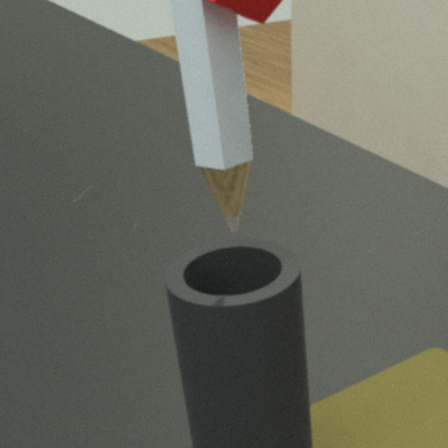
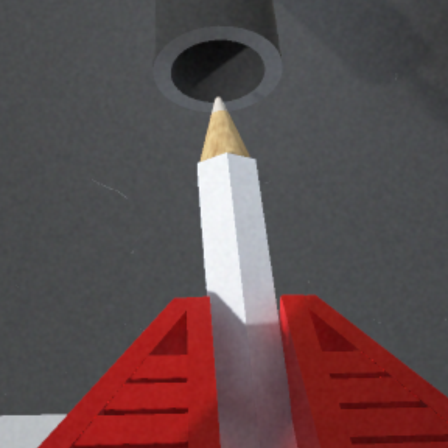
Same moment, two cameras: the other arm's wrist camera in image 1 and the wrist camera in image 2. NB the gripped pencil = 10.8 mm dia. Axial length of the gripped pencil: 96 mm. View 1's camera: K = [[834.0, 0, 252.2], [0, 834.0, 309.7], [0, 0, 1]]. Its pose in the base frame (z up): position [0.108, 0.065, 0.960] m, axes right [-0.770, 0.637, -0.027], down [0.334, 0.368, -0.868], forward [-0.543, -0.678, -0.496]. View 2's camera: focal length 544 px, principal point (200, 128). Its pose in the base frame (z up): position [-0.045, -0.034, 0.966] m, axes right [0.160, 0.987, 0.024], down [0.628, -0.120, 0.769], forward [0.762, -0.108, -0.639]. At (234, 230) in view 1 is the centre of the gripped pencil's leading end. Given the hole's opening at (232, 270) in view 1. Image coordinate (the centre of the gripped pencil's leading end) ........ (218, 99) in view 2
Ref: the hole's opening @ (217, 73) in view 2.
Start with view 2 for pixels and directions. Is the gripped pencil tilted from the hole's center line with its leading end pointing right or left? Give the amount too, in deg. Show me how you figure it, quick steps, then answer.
Leading end at (218, 99)
50 mm back along its center line: (252, 411)
If it were straight, that would be at (236, 410)
The difference has a component of 16.7 px right
At about 7.86 px/mm, that's 16.7 / 7.86 = 2.1 mm
Its tail end leans asin(2.1 / 50) = 2° that way, so its leading end points left
Answer: 2° left
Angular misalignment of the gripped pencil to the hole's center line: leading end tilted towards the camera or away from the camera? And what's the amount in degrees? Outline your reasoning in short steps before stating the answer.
If it were straight, the gripped pencil would be seen about 51° from end-on
It's seen about 54° from end-on
Its tail end leans 54 - 51 = 3° away from the camera, so its leading end points towards the camera
Answer: 3° towards
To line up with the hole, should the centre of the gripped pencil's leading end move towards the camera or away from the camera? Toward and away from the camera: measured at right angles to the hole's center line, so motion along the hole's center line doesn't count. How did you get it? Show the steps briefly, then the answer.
View 2: leading end at (218, 99), hole at (217, 73)
View 1: leading end at (234, 230), hole at (232, 270)
Let g be the gap along the axis, d the offset away from view 2's camera, and s the offset to the right in view 2
s ≈ -0.2 mm
In view 2 it looks 4.6 mm out along the axis: 0.75 g + 0.66 d = 4.6
In view 1 it looks 6.8 mm out along the axis: 0.88 g - 0.24 d - 0.42 s = 6.8
Solving: g = 7.3 mm, d = -1.3 mm
Answer: away
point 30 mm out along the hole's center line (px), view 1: (213, 106)
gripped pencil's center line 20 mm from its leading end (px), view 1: (219, 123)
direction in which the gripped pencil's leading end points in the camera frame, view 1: [0.10, 0.81, 0.58]
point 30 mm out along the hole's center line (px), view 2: (226, 217)
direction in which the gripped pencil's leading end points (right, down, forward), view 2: [-0.07, -0.84, 0.54]
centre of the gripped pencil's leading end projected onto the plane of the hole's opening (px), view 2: (216, 68)
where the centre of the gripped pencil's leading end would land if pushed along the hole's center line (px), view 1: (238, 267)
